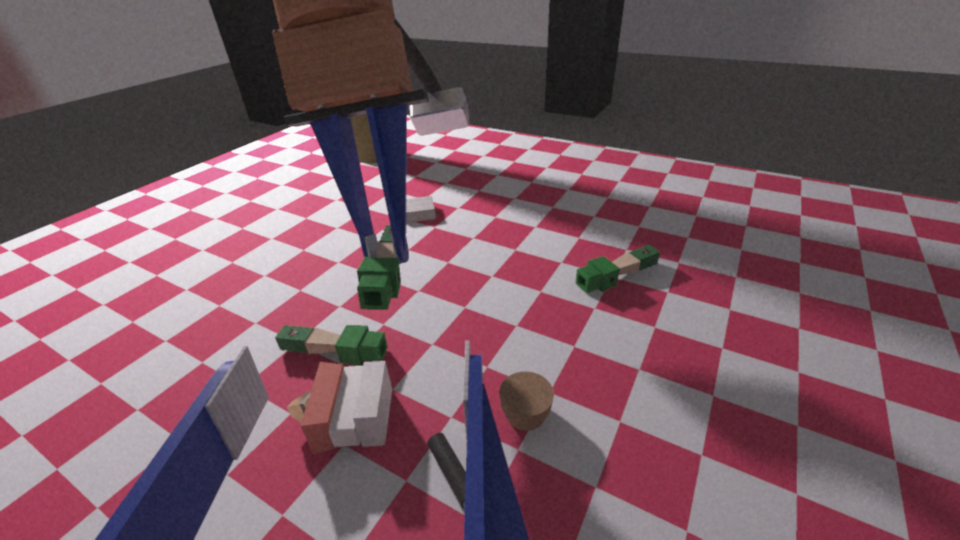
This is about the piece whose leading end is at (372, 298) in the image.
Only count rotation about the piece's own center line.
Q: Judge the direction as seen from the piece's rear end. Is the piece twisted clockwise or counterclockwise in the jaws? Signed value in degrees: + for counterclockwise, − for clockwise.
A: 11
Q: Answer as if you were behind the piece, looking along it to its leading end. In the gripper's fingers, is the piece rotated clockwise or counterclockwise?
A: counterclockwise
